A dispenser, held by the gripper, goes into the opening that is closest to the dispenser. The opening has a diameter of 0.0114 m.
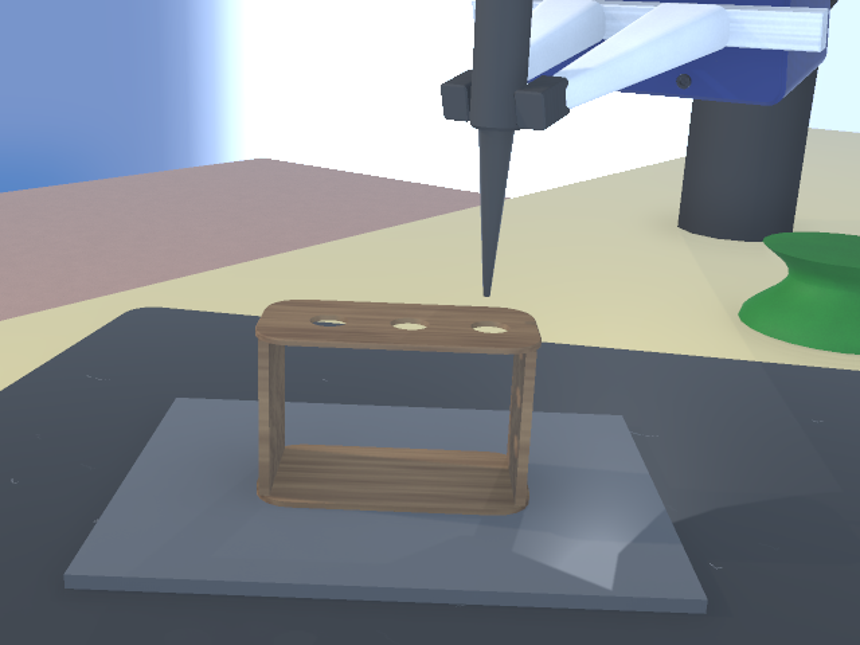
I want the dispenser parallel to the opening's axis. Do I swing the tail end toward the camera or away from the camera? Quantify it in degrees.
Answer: 0 degrees
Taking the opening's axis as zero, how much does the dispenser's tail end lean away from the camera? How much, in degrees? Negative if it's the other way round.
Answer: 0
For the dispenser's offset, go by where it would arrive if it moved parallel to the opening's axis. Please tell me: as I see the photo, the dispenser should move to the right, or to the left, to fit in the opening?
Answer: To the right
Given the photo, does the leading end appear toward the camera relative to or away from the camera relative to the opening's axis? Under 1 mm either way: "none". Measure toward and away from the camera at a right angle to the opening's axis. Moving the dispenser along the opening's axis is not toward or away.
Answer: away
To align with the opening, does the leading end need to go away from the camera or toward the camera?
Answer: toward
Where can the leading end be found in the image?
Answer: (486, 295)
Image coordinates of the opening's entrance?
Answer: (490, 326)
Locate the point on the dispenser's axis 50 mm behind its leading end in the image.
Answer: (496, 125)
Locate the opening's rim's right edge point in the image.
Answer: (509, 328)
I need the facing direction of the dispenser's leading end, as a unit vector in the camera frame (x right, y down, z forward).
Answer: [-0.04, 0.95, 0.29]
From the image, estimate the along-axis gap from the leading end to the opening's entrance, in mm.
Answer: 7.3 mm
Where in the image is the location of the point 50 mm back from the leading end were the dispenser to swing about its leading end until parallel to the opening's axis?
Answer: (496, 125)
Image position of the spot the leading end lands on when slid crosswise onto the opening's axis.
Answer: (491, 302)
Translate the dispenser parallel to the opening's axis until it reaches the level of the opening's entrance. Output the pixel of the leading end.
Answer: (485, 319)
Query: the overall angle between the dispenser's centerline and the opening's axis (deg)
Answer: 0 degrees
